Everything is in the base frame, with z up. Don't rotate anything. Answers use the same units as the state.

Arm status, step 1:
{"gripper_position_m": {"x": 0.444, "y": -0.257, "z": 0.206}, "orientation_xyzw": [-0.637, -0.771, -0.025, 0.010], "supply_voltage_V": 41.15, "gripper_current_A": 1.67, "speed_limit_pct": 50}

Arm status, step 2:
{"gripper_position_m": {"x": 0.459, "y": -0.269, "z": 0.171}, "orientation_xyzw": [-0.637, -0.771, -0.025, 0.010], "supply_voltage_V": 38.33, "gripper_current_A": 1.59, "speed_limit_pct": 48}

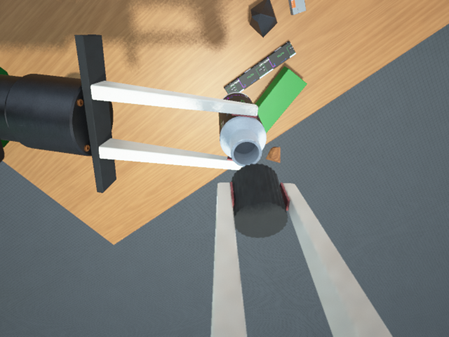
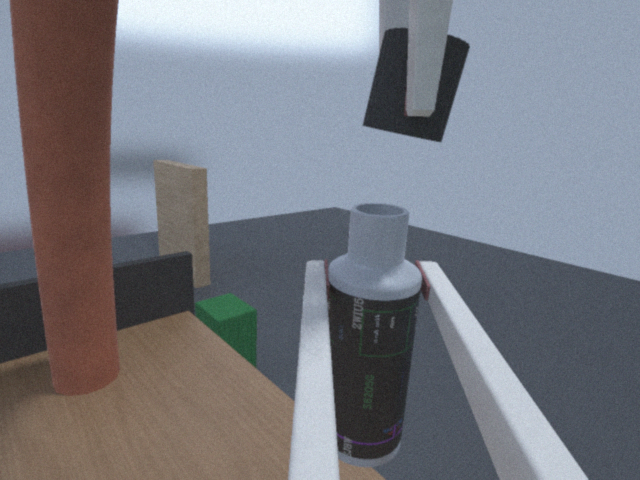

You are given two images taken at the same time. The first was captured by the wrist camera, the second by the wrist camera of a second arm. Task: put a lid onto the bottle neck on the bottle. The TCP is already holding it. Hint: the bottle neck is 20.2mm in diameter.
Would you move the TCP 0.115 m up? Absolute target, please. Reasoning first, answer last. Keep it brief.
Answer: Now at {"x": 0.459, "y": -0.269, "z": 0.171}
Move by {"x": 0.000, "y": 0.000, "z": 0.115}
x: 0.459 + 0.000 = 0.459
y: -0.269 + 0.000 = -0.269
z: 0.171 + 0.115 = 0.286
Answer: {"x": 0.459, "y": -0.269, "z": 0.286}
